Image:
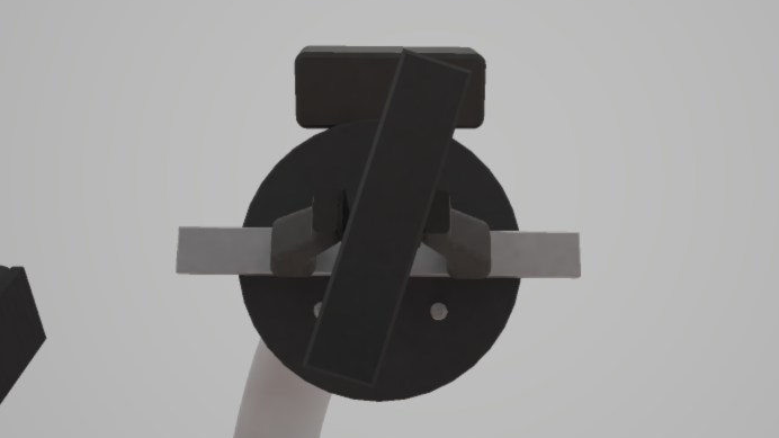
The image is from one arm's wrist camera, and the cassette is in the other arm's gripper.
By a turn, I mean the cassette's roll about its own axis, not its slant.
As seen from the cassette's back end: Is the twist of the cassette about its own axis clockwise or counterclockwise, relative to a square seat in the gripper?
counterclockwise
